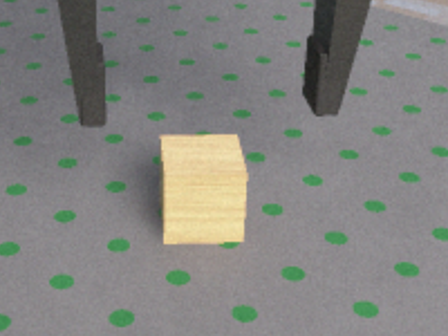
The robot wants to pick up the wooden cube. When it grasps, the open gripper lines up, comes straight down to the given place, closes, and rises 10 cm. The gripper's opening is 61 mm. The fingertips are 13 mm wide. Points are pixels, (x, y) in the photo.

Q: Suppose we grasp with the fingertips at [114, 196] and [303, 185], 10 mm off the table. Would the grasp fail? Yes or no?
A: No
